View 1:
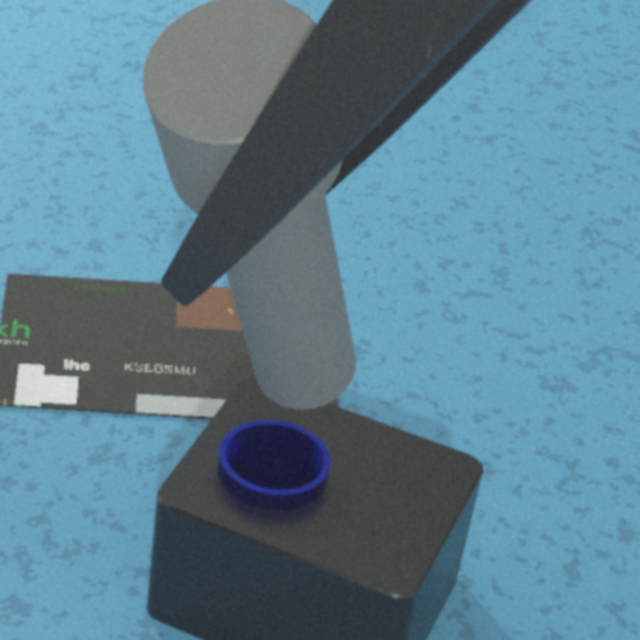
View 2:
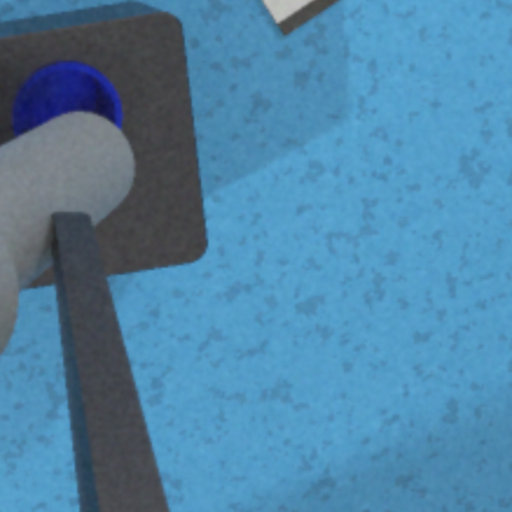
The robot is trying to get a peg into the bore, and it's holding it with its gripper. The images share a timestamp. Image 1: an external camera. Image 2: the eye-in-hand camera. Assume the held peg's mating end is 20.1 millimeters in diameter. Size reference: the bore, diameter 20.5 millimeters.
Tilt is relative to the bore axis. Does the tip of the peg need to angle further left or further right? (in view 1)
Further left
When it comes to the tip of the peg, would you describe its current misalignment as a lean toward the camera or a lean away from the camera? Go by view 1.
Away
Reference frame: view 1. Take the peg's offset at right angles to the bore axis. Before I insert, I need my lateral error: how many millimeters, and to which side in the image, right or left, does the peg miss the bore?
3.5 mm, right
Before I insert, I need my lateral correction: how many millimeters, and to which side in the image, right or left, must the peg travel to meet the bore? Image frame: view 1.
3.5 mm, left
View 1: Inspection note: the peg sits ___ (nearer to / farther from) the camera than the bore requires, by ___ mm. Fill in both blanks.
Nearer to, 1.9 mm
